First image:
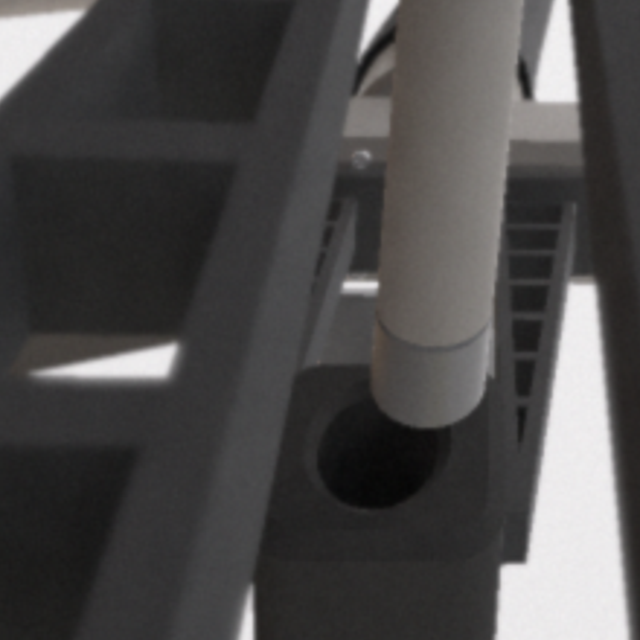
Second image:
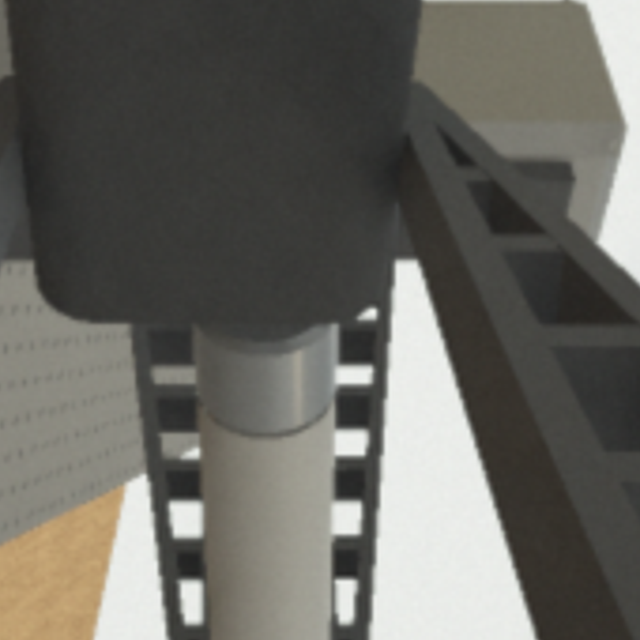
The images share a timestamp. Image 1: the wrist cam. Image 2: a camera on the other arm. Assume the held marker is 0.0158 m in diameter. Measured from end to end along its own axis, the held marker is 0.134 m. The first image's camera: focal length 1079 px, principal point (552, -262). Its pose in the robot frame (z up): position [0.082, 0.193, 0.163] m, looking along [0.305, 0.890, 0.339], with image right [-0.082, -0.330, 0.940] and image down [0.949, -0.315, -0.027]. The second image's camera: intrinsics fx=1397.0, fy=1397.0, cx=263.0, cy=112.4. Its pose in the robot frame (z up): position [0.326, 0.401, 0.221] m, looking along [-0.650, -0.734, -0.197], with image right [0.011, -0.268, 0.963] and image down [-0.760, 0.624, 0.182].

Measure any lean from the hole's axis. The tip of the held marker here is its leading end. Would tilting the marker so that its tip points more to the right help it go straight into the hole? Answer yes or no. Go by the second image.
yes
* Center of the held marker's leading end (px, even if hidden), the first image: (427, 386)
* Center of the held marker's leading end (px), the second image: (264, 297)
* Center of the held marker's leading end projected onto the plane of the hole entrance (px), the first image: (425, 440)
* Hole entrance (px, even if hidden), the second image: (203, 229)
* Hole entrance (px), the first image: (378, 440)
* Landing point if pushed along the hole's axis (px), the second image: (268, 230)
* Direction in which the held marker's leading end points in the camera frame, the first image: [-0.10, 0.97, 0.21]
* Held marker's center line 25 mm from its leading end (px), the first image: (441, 227)
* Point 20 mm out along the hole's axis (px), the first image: (380, 330)

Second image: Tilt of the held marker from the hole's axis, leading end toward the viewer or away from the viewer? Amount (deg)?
6 degrees away
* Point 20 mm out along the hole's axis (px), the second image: (202, 355)
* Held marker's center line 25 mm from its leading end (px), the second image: (267, 455)

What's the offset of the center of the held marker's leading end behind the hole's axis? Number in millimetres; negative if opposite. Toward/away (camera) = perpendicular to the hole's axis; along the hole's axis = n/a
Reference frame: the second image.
0.1

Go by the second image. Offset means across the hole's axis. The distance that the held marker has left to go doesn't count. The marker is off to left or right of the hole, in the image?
Right

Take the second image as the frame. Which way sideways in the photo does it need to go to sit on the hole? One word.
left
